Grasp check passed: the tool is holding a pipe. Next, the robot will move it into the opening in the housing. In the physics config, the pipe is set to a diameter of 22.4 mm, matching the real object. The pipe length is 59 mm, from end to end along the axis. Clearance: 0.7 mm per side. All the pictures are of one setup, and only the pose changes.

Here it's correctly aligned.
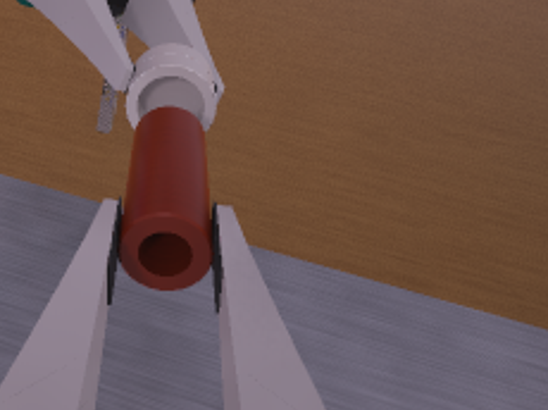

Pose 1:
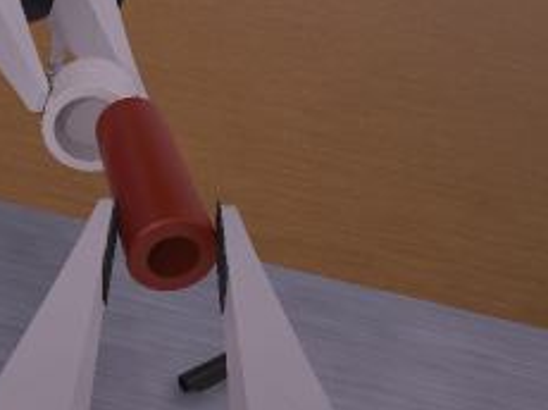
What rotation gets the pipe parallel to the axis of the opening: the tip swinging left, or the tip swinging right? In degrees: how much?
Right, 9.0°
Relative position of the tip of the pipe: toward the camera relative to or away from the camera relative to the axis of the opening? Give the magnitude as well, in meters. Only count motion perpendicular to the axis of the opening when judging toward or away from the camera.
Toward, 0.003 m
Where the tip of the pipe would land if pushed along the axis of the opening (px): (130, 122)

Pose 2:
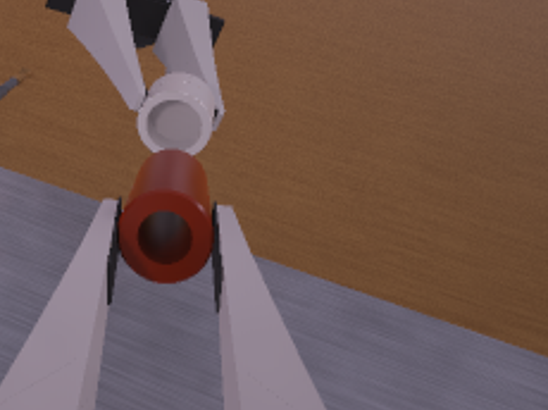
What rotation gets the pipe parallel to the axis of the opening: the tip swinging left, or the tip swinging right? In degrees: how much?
Right, 1.0°
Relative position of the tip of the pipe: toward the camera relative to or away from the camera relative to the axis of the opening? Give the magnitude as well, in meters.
Toward, 0.010 m
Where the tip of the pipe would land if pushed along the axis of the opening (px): (190, 107)
